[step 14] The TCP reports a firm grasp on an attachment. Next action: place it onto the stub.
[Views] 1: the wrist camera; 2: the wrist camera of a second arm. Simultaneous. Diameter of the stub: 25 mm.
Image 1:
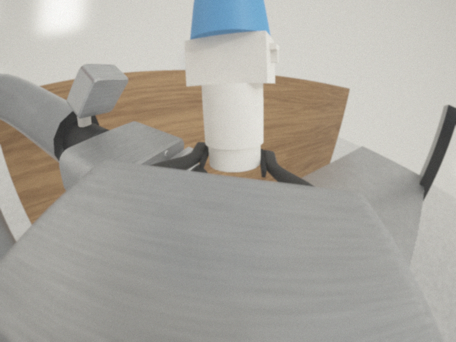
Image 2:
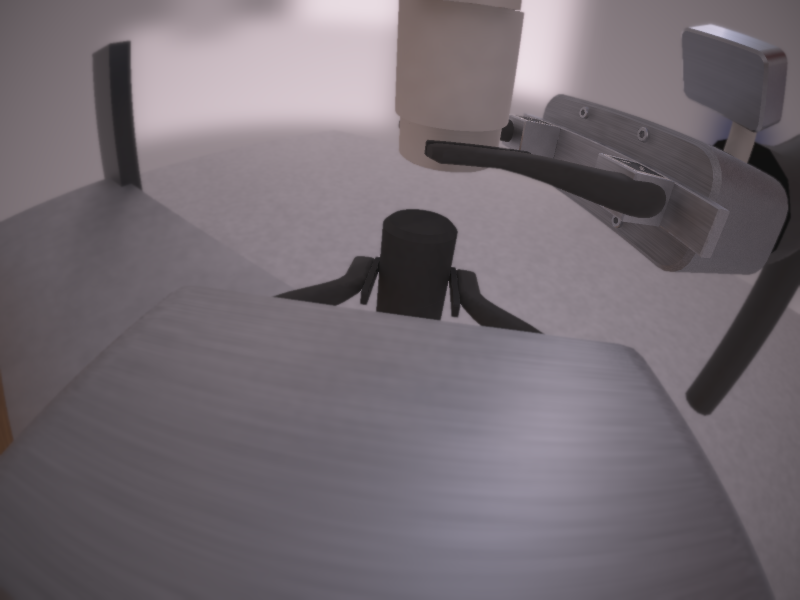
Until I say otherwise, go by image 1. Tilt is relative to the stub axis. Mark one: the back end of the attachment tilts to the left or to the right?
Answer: left
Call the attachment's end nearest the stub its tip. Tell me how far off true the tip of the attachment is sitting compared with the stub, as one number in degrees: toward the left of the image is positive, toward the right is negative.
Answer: -9°
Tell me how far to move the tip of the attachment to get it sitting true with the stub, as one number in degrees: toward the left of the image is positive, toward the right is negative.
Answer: 9°
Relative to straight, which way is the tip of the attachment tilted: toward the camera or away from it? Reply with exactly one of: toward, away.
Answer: toward
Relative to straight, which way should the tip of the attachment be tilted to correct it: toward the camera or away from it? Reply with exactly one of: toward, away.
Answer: away
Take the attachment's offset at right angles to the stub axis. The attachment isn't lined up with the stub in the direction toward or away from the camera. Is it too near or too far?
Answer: Too near
